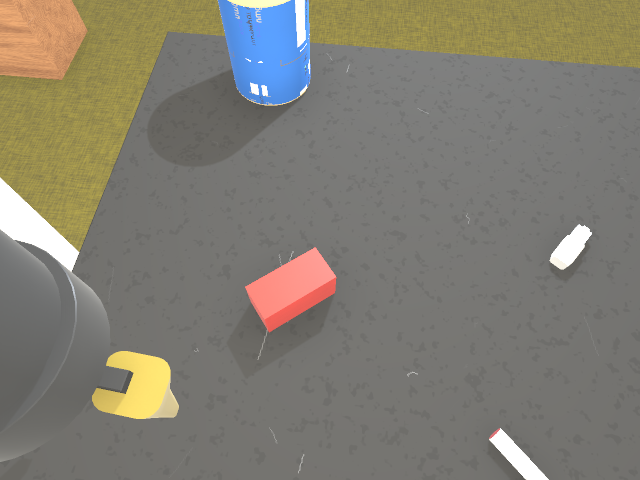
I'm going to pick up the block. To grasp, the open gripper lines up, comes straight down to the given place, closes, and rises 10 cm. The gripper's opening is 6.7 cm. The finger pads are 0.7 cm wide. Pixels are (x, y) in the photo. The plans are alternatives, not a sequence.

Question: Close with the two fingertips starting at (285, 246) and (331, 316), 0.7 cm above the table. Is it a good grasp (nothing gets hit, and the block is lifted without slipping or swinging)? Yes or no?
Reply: Yes

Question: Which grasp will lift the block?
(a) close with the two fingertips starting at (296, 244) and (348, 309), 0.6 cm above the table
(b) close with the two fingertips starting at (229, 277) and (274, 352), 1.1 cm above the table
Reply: (a)

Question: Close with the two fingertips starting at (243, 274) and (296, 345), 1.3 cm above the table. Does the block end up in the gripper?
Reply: Yes.
